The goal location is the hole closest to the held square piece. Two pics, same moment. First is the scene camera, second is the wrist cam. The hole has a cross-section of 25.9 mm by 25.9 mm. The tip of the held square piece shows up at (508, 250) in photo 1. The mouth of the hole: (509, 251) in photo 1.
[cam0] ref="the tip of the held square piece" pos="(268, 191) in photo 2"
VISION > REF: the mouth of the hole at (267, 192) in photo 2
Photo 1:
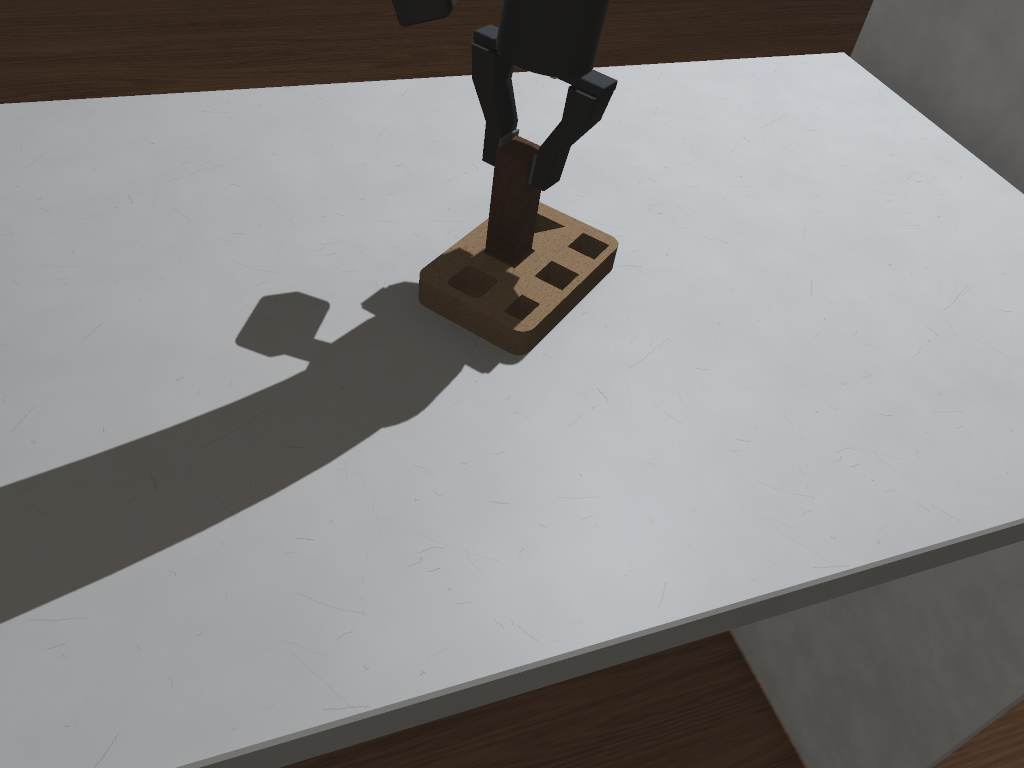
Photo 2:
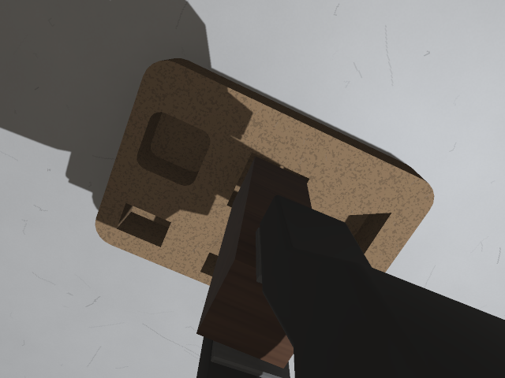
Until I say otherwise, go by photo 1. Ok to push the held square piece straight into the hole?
Yes. It's lined up and straight, so guide it straight in.
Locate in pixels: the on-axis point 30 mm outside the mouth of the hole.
(514, 214)
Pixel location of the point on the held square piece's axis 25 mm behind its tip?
(512, 219)
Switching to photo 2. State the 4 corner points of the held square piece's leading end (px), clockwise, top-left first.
(255, 156), (306, 179), (281, 224), (233, 202)
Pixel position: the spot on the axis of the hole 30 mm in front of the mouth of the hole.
(265, 224)
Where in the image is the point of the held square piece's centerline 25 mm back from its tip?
(267, 217)
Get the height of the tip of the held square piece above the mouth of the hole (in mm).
0
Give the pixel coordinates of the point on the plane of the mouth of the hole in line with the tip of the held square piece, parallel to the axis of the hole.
(268, 190)
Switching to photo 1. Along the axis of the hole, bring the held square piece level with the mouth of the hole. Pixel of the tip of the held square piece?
(508, 250)
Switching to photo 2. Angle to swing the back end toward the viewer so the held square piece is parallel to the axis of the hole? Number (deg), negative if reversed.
0
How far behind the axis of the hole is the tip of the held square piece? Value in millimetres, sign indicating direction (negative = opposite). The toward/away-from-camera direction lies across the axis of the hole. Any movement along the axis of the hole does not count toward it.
-1
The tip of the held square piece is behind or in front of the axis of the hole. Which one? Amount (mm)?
1 mm in front
